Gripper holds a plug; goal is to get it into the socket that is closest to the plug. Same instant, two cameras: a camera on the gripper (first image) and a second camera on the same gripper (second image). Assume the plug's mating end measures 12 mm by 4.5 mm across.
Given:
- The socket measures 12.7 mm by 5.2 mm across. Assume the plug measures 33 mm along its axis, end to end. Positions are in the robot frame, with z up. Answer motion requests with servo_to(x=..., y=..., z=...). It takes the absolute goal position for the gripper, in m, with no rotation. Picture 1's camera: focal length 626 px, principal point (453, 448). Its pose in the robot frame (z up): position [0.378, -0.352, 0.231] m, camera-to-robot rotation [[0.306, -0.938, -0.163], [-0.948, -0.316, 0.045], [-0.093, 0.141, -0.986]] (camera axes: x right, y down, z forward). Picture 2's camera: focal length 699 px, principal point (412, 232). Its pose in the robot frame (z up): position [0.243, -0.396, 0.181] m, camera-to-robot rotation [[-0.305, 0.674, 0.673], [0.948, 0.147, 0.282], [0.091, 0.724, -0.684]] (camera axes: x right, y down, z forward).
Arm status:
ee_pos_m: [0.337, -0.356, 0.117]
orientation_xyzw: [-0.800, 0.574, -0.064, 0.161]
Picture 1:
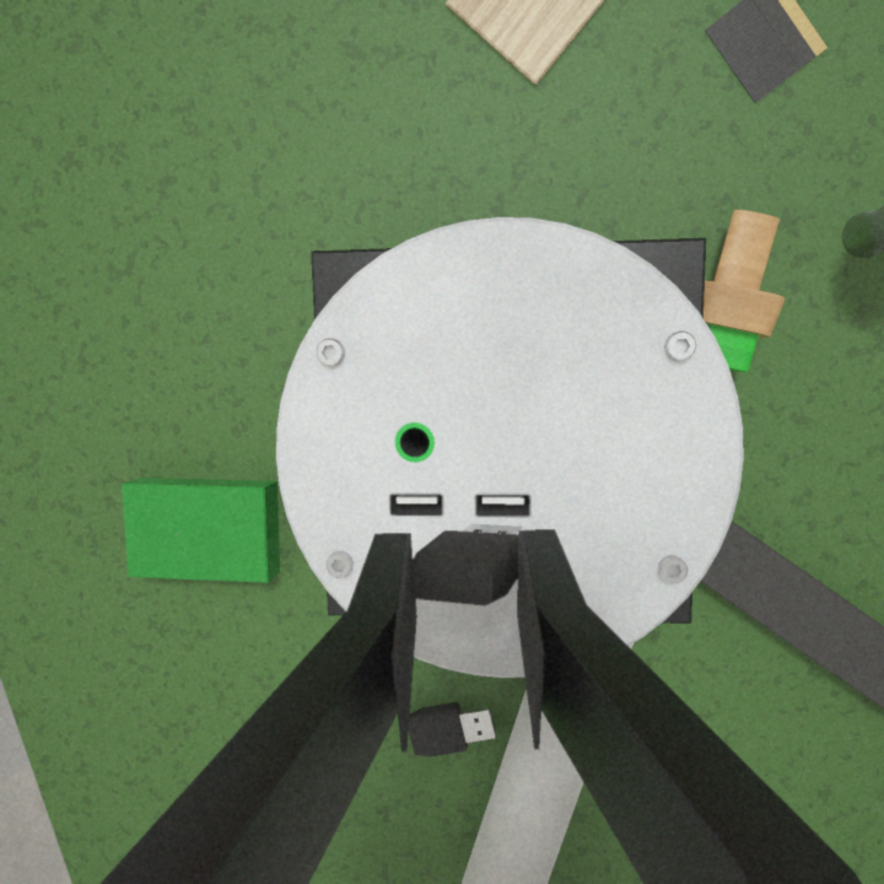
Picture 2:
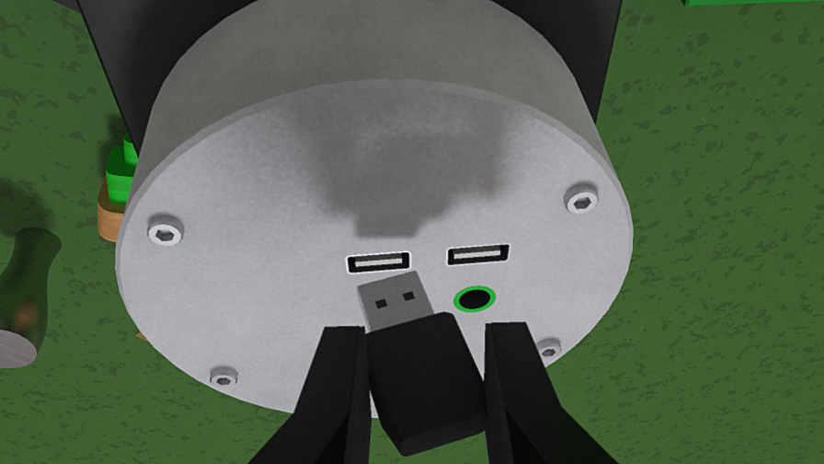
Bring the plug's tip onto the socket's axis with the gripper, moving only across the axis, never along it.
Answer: servo_to(x=0.342, y=-0.356, z=0.117)

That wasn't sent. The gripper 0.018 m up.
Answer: servo_to(x=0.337, y=-0.356, z=0.135)
